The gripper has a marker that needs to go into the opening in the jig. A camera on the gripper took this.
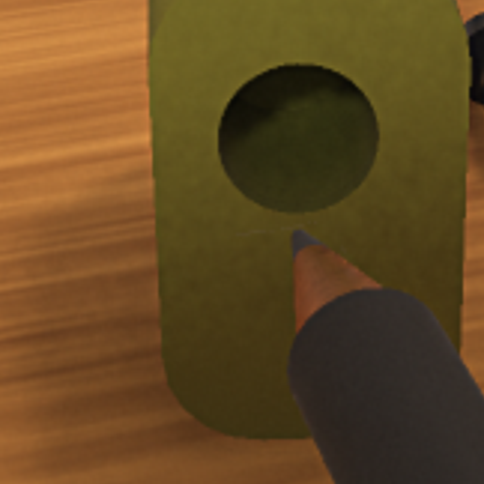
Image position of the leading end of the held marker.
(298, 235)
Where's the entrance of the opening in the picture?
(298, 139)
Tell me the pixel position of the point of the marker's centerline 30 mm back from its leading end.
(392, 408)
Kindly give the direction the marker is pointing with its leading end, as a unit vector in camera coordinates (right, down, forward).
[-0.22, -0.52, 0.83]
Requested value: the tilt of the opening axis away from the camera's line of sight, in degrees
24°
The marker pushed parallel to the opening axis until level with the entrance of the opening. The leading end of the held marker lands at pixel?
(286, 135)
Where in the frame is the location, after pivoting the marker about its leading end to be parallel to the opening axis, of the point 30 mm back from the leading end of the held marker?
(321, 418)
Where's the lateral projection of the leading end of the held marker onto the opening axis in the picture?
(312, 241)
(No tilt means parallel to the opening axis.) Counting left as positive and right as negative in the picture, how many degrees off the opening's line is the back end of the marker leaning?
-10°
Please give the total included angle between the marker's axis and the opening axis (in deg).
10°
